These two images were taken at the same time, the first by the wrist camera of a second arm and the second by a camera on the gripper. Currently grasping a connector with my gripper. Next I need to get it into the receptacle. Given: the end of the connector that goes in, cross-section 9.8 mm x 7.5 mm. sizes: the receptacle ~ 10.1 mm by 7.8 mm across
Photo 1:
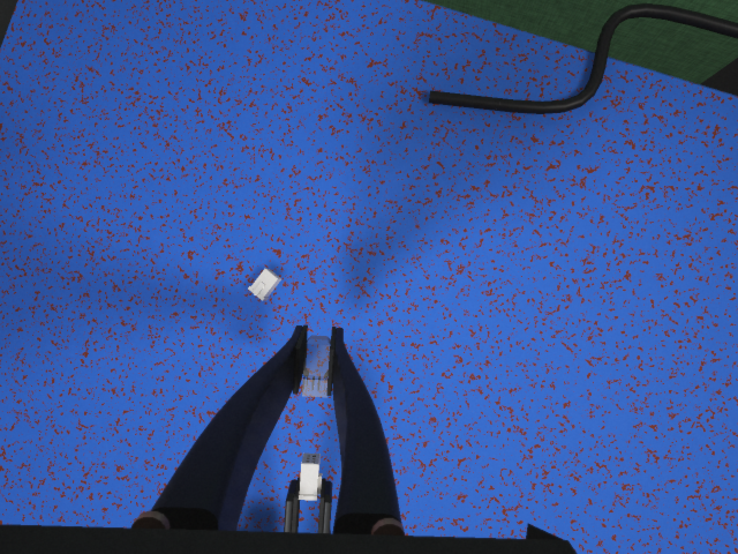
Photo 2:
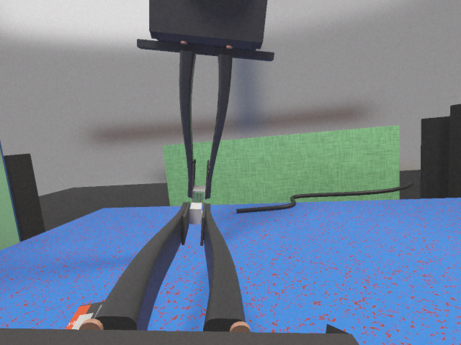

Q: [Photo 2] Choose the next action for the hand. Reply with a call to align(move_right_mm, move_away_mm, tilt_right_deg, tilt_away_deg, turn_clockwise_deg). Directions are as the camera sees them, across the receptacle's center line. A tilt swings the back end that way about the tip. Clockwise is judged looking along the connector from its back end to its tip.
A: align(0.0, 0.2, 0, -2, 1)
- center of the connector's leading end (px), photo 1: (311, 458)
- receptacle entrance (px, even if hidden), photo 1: (315, 392)
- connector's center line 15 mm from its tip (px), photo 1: (308, 491)
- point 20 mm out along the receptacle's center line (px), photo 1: (312, 437)
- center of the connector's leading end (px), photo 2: (196, 208)
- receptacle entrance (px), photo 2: (198, 198)
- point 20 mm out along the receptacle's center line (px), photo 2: (197, 205)
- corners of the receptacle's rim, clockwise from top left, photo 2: (194, 192), (203, 193), (202, 204), (193, 203)
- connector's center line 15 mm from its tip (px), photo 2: (195, 216)
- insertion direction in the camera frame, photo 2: [-0.06, -0.19, 0.98]
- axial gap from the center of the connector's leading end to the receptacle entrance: 29.1 mm
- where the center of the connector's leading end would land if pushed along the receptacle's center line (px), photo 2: (198, 198)
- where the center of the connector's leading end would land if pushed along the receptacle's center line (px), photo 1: (315, 392)
